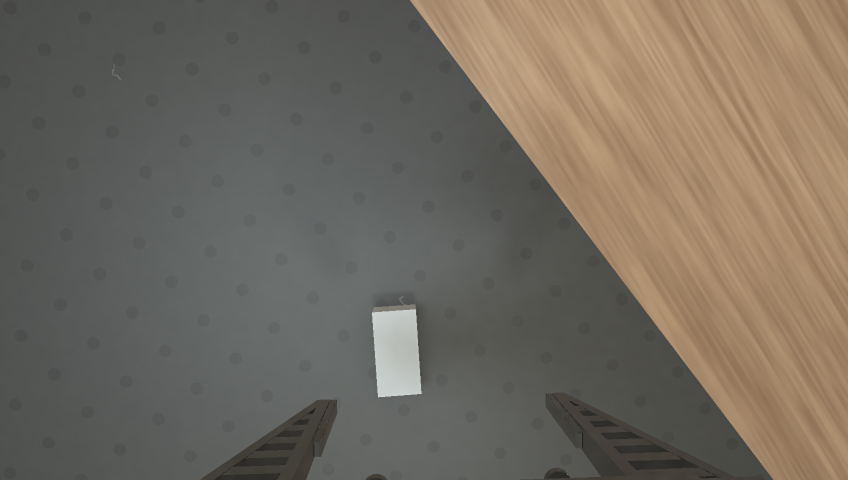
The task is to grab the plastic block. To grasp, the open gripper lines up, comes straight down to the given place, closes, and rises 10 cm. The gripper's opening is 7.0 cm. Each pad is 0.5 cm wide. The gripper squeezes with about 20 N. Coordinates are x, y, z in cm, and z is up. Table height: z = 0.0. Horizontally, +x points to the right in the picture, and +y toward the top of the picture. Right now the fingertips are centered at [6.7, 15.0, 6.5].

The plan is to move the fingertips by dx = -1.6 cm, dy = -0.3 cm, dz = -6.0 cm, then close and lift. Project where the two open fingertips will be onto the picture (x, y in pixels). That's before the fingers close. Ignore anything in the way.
[324, 358] and [471, 355]

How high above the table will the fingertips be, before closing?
0.6 cm

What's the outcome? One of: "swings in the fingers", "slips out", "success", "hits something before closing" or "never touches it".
success

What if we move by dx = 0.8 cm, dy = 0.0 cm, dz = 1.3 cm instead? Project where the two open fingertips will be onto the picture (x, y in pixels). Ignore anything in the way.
[358, 423] and [584, 416]

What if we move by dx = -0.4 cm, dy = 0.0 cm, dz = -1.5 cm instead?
[332, 388] and [520, 383]

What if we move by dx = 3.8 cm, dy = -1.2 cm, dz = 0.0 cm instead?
[450, 440] and [653, 434]

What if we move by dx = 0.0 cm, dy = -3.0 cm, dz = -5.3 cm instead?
[357, 421] and [508, 416]
